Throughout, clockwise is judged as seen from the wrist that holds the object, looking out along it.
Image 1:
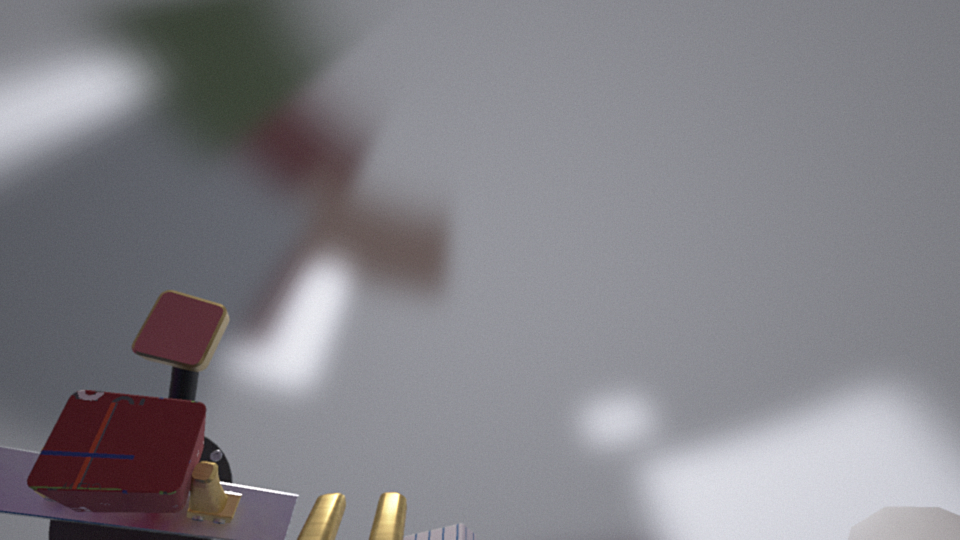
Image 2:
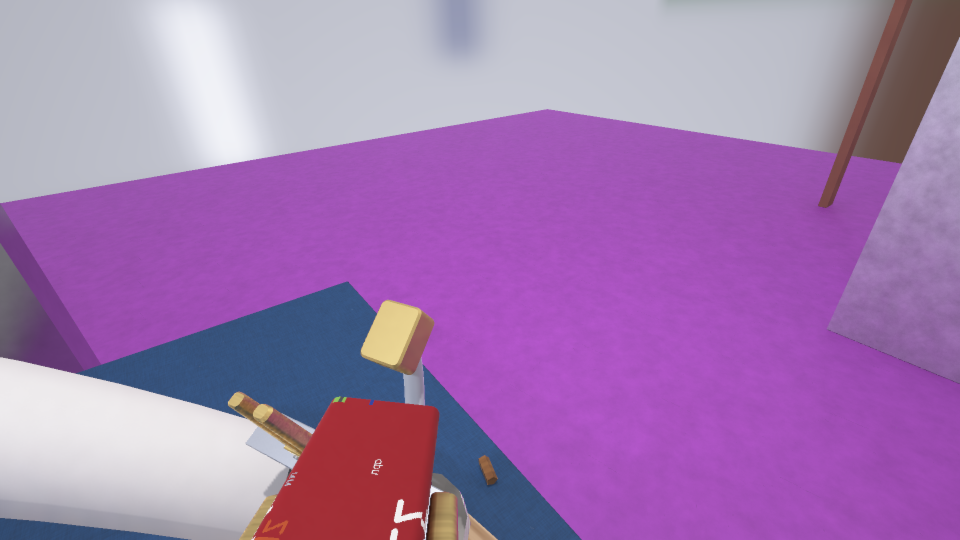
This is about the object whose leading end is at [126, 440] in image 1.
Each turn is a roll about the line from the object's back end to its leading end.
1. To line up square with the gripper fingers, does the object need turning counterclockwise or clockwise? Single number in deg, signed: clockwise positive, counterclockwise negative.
-7
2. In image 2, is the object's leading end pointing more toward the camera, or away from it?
away
